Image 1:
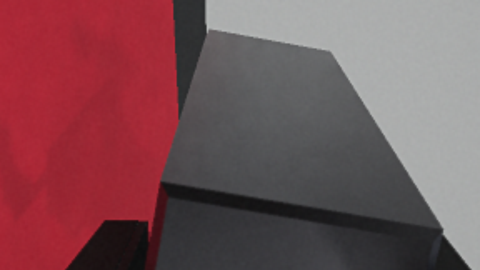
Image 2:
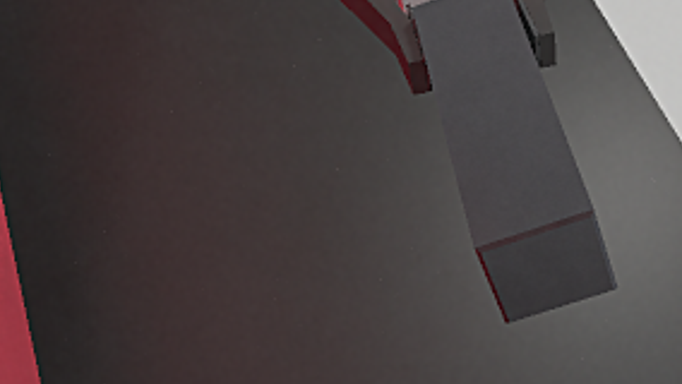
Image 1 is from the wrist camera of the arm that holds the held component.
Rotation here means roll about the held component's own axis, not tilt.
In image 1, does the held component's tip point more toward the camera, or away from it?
Away
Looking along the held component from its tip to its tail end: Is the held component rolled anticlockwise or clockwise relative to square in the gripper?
Anticlockwise
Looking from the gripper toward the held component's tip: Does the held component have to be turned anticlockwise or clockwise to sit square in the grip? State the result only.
Anticlockwise
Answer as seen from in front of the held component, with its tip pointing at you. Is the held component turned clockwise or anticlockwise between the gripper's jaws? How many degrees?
Anticlockwise, 11°
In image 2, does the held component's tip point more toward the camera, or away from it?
Toward
